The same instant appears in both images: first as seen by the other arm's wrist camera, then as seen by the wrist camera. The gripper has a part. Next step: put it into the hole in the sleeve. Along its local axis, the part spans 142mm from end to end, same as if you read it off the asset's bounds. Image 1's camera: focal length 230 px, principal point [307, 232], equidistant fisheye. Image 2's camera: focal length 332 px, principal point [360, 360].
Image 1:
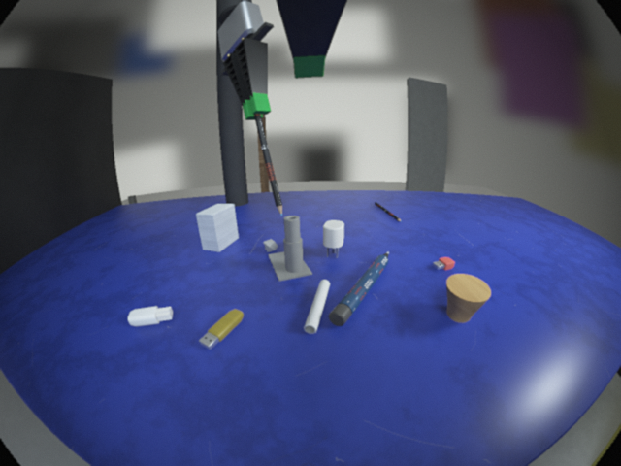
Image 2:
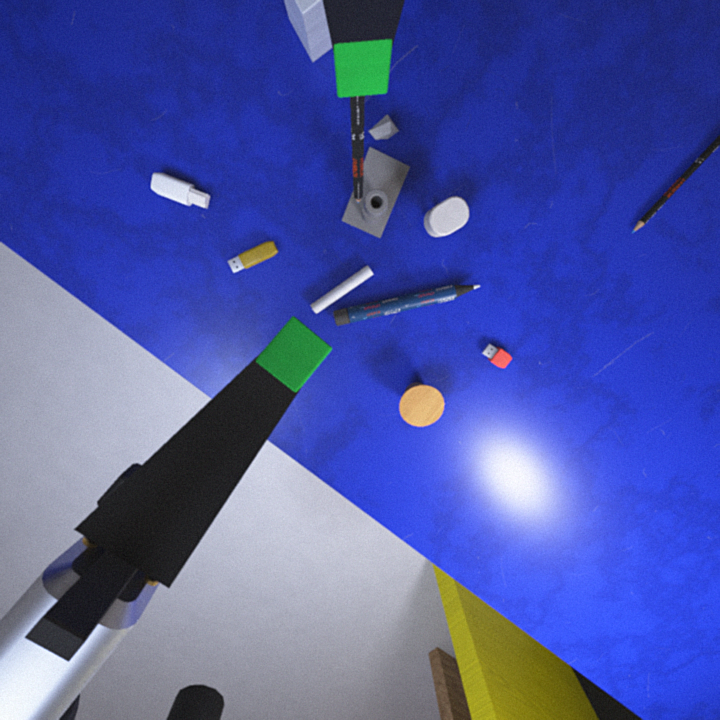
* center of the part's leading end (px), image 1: [281, 216]
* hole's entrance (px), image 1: [291, 217]
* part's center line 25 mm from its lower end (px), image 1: [276, 193]
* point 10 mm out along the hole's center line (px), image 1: [291, 209]
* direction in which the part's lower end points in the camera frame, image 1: [0.24, 0.96, 0.16]
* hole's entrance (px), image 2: [376, 201]
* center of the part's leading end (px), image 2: [358, 202]
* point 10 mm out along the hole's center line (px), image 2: [377, 199]
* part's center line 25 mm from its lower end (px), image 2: [358, 184]
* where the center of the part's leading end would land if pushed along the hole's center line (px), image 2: [358, 203]
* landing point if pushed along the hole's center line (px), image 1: [282, 221]
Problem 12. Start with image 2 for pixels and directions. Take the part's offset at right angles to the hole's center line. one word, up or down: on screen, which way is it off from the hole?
down
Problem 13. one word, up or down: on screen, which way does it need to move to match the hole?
up
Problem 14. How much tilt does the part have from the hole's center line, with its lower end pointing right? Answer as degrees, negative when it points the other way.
1
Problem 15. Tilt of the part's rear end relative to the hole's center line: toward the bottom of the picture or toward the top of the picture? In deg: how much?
17° up
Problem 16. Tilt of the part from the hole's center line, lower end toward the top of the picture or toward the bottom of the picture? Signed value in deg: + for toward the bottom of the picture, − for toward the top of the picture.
17
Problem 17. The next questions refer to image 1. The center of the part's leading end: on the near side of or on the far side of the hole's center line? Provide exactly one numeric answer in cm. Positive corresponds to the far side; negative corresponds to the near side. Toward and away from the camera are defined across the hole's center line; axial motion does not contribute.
-0.92
